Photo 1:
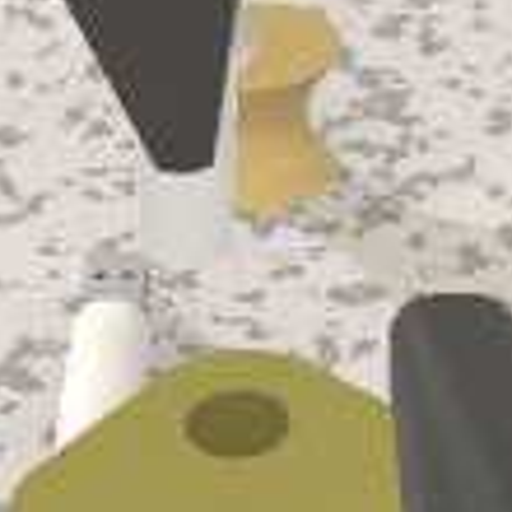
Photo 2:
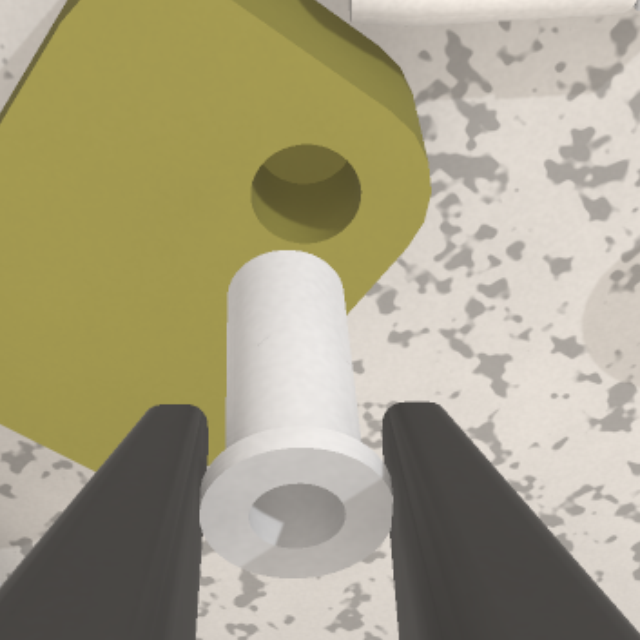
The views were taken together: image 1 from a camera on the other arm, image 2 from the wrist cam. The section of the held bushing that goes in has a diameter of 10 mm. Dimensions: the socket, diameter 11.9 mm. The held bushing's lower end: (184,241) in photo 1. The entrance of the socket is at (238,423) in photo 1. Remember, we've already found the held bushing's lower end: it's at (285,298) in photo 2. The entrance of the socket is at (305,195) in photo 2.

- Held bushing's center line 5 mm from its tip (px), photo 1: (184,200)
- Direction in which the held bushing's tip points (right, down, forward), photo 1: [0.00, 0.83, 0.56]
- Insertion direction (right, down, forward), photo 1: [0.08, 0.82, 0.57]
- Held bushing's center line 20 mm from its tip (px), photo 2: (294,466)
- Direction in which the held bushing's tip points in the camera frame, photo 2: [-0.03, -0.66, 0.75]
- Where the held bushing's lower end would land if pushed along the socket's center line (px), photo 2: (285,162)
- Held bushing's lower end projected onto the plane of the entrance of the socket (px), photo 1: (200,435)

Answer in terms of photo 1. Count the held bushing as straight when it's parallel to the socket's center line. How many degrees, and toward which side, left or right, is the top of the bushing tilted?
5 degrees, right

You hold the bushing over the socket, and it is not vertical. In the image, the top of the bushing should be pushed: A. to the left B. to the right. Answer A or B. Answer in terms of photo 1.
A

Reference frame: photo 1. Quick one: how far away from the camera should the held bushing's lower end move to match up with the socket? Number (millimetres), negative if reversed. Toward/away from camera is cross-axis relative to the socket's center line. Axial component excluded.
+2
